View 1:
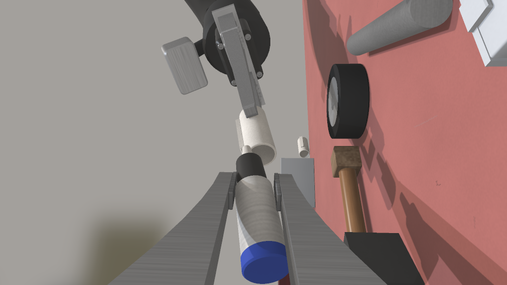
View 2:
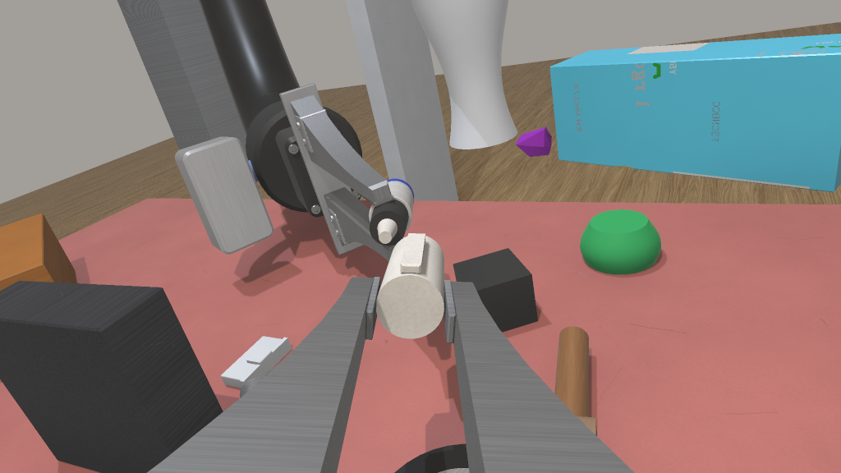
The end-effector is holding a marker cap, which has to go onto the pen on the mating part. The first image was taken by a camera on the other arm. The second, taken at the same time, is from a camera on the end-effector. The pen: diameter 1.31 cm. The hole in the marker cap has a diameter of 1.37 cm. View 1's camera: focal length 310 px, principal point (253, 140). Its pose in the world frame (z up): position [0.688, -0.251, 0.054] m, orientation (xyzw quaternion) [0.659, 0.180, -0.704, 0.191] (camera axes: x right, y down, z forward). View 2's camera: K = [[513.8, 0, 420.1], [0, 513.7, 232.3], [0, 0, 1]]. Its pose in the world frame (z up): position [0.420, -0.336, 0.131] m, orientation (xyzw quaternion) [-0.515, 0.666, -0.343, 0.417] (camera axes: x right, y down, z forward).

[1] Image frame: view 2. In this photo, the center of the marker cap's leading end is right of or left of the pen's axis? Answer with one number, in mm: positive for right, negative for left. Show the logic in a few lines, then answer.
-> Leading end at (417, 259), pen at (385, 237)
Gap along the axis ≈ 4.0 mm
Pushed straight on, it lands at (417, 255)
Its miss has a component of 34.5 px right
Scale that way ≈ 3.28 px/mm
Offset = 34.5 / 3.28 = 10.5 mm
Final answer: 10.5

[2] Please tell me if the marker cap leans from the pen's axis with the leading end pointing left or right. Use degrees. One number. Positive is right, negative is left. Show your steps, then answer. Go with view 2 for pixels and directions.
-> Leading end at (417, 259)
30 mm back along its center line: (411, 297)
If it were straight, that would be at (416, 297)
The difference has a component of 5.5 px left
At about 4.12 px/mm, that's 5.5 / 4.12 = 1.3 mm
Its rear end leans asin(1.3 / 30) = 2° that way, so its leading end points right
Final answer: 2

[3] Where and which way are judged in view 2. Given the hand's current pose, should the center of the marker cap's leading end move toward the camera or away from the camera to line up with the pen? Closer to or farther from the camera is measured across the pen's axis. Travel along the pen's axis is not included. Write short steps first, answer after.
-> View 2: leading end at (417, 259), pen at (385, 237)
View 1: leading end at (261, 155), pen at (246, 148)
Let g be the gap along the axis, d the offset away from view 2's camera, and s the offset to the right in view 2
s ≈ 10.5 mm
In view 2 it looks 4.1 mm out along the axis: 0.28 g + 0.95 d - 0.12 s = 4.1
In view 1 it looks -4.8 mm out along the axis: 0.6 g + 0.2 d - 0.77 s = -4.8
Solving: g = 4.0 mm, d = 4.5 mm
Final answer: Toward
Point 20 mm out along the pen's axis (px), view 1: (242, 126)
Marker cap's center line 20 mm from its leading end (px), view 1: (256, 132)
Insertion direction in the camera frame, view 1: [0.12, 0.57, -0.81]
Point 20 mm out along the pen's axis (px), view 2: (380, 257)
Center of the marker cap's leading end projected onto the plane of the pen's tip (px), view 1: (262, 160)

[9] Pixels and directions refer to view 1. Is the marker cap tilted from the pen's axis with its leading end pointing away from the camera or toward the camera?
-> Away

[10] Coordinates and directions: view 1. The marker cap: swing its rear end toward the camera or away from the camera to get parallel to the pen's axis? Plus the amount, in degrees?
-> 3° away
